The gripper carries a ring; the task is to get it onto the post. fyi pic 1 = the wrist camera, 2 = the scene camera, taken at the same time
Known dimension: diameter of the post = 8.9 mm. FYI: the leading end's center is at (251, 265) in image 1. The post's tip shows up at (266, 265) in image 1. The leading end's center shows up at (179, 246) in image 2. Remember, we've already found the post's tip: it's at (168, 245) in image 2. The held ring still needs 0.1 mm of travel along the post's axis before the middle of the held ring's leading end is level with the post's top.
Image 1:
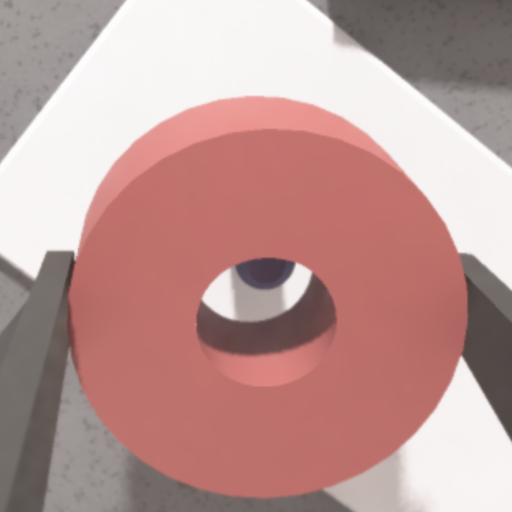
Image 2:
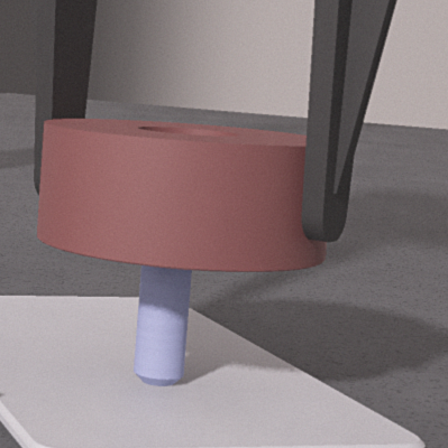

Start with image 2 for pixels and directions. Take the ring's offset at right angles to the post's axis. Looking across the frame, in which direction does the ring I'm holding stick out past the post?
To the right.
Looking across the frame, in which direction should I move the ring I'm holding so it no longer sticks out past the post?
To the left.
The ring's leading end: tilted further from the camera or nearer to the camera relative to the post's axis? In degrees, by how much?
0°
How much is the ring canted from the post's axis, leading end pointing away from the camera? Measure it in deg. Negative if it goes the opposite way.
0
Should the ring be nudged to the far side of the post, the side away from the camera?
Yes
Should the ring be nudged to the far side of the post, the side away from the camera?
Yes
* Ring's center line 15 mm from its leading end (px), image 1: (262, 306)
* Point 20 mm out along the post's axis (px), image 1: (283, 322)
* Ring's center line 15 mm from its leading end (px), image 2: (185, 161)
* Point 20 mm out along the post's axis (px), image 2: (177, 132)
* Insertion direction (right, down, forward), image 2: [-0.06, 0.99, 0.10]
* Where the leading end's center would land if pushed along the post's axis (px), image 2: (179, 247)
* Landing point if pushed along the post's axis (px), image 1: (251, 265)
